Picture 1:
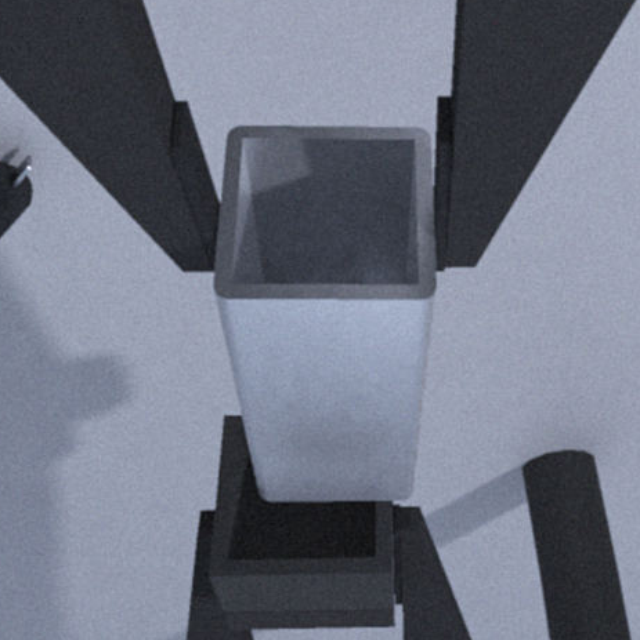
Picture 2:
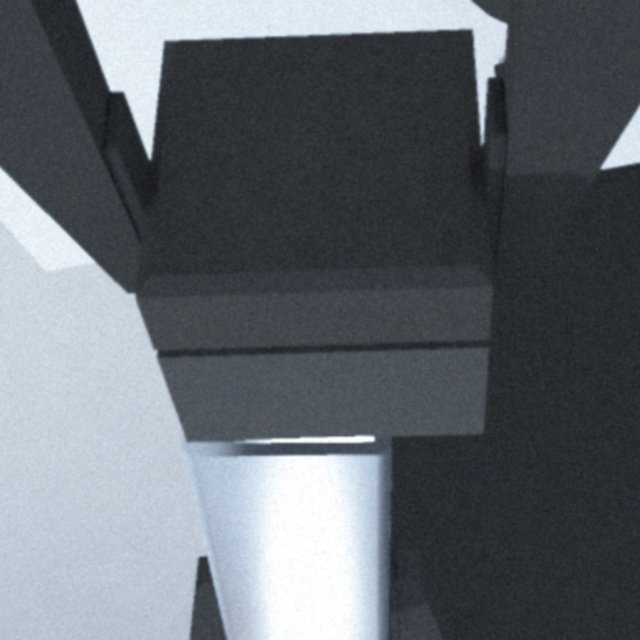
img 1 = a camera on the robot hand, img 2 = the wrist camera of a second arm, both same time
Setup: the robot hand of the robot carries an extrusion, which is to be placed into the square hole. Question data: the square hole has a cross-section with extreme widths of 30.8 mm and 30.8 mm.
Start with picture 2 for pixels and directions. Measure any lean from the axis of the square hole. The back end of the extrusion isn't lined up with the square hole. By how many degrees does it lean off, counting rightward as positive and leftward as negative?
-3.0°
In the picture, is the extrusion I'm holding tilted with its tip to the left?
No
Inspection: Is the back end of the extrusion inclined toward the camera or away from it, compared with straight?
The back end is inclined 4.1° toward the camera.
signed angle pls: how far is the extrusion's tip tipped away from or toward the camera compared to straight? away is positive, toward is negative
+4.1°
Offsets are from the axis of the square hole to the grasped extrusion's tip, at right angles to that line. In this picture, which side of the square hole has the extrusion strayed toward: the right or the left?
It has strayed toward the left.
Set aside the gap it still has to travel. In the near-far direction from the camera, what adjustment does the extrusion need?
Move it nearer the camera.
